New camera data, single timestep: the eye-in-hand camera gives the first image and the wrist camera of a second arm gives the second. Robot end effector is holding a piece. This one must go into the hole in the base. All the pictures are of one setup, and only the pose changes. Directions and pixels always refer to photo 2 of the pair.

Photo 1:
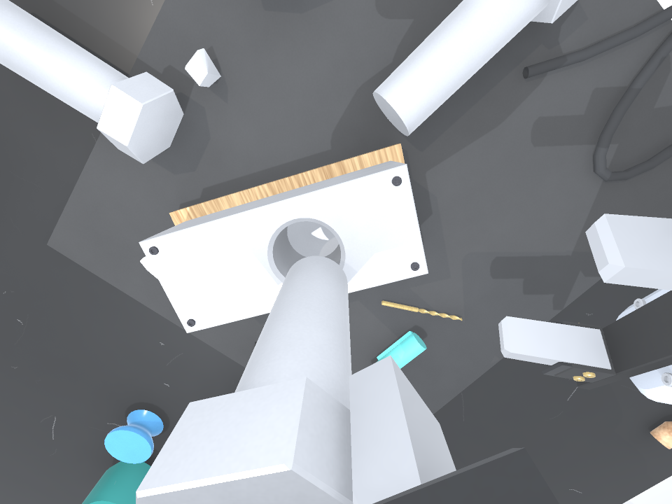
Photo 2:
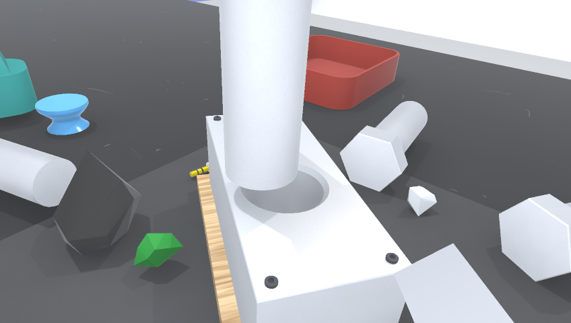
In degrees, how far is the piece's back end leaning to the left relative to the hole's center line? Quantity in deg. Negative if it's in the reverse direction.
0
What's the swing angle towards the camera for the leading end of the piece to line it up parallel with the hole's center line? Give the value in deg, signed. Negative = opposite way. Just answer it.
0
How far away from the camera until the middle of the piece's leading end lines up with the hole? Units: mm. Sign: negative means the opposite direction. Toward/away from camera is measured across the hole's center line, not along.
5.4
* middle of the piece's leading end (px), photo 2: [261, 169]
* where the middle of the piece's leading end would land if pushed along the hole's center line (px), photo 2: [261, 192]
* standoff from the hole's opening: 10.6 mm

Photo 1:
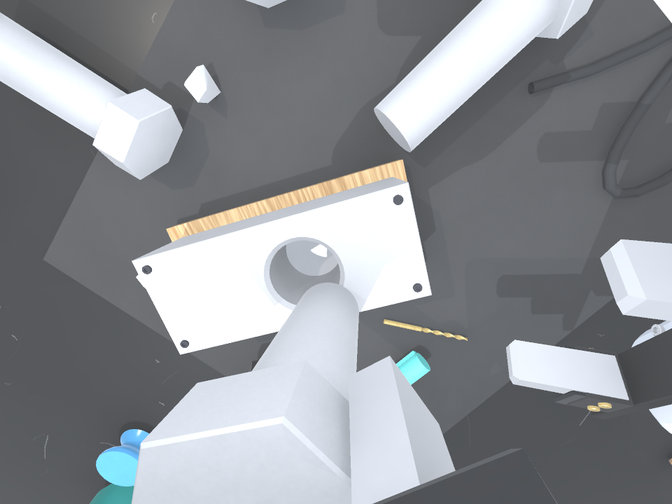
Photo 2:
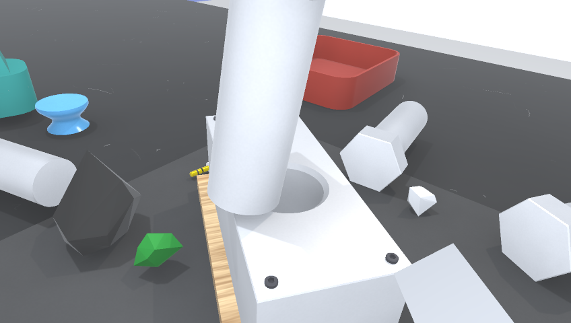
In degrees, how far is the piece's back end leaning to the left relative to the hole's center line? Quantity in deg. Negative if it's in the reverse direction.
-8
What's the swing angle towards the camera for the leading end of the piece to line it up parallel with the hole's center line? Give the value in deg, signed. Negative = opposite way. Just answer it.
-3
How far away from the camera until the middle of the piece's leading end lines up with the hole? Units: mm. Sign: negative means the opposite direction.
10.6
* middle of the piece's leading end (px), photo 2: [244, 193]
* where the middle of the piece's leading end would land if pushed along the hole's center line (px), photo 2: [244, 199]
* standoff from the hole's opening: 3.2 mm

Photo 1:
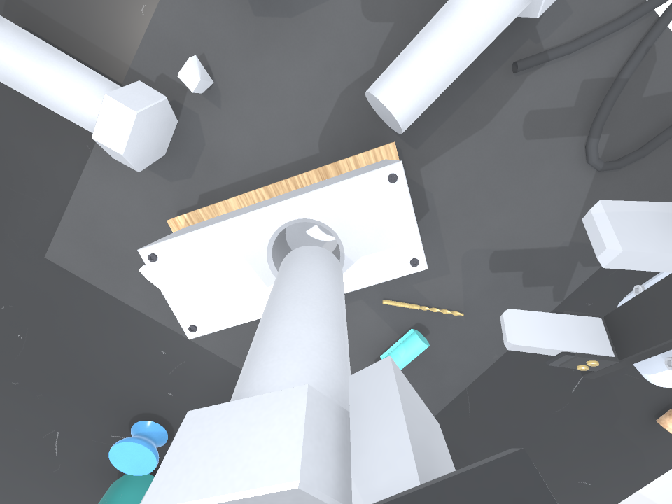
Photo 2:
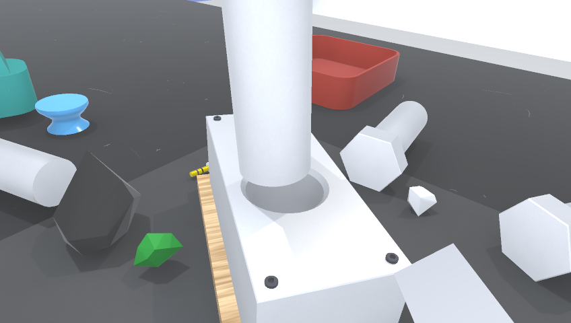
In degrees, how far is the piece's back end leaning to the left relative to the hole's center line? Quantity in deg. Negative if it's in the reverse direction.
5
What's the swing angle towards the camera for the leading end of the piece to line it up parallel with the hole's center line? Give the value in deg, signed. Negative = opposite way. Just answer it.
1
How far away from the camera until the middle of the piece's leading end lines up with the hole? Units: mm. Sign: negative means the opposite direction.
3.2
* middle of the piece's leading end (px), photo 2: [274, 165]
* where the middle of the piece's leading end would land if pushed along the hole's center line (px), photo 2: [273, 189]
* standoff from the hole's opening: 10.9 mm

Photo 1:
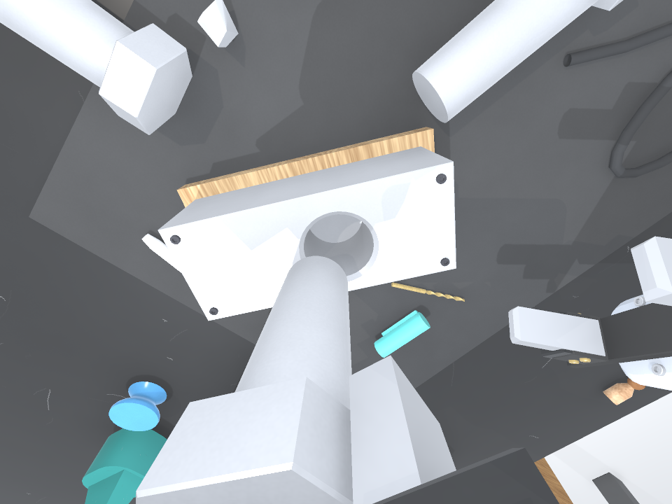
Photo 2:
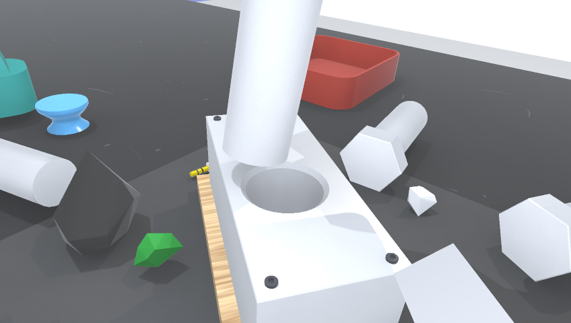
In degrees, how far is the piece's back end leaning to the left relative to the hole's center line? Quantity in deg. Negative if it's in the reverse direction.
-8
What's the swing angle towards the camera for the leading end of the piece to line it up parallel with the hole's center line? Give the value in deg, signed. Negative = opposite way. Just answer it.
-5
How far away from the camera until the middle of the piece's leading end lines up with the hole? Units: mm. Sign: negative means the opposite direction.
-9.6
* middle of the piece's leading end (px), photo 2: [255, 150]
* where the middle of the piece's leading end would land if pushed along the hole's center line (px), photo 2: [255, 171]
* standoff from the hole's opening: 10.1 mm

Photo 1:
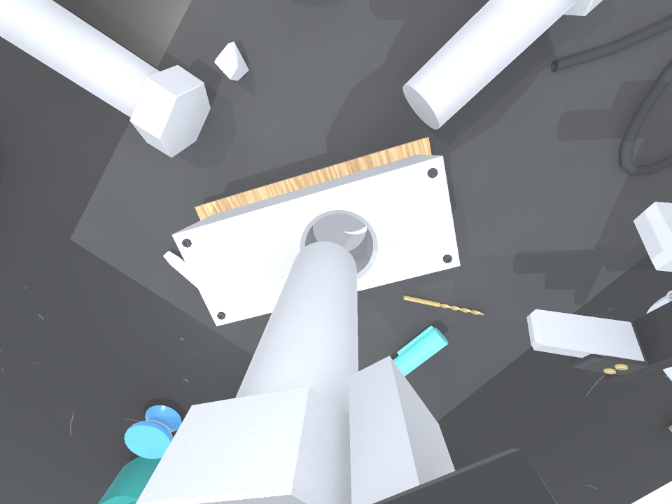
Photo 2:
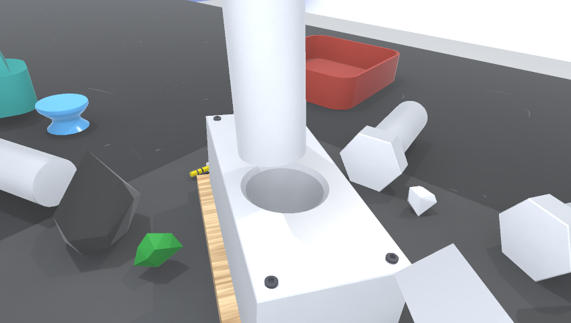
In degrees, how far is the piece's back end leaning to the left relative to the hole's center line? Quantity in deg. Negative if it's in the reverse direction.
5
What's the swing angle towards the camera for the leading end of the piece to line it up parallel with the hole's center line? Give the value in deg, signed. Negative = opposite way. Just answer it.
-2
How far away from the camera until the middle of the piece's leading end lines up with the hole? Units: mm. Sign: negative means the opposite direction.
-5.7
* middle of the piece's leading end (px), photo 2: [272, 150]
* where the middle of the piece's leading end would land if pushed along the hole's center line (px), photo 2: [271, 176]
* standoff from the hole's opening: 12.7 mm

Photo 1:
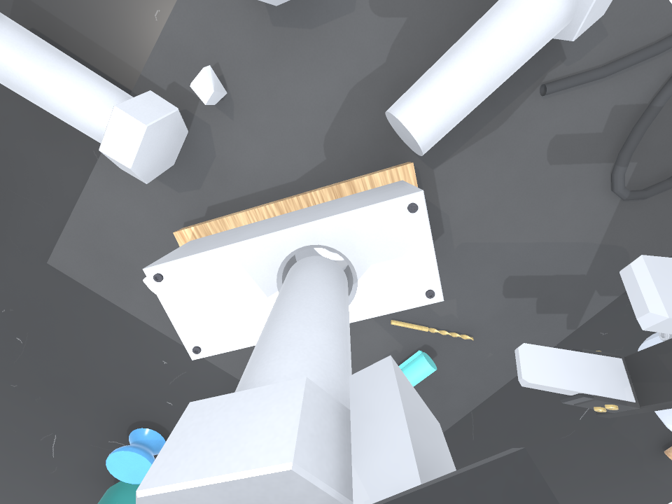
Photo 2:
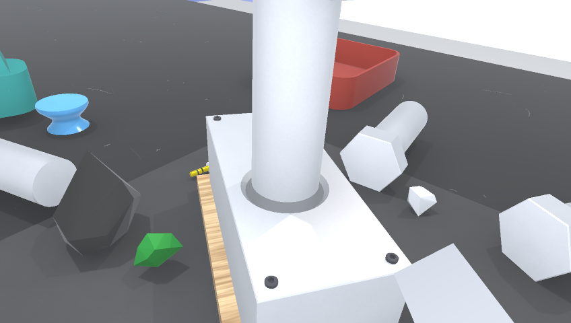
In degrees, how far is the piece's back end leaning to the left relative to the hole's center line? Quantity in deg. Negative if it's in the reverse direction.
0
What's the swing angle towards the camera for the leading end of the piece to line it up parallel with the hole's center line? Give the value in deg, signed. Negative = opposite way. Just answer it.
0
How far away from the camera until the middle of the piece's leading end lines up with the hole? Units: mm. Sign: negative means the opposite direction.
0.0
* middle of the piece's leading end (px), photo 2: [285, 181]
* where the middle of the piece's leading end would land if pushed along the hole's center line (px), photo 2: [285, 185]
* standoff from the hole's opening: 1.7 mm
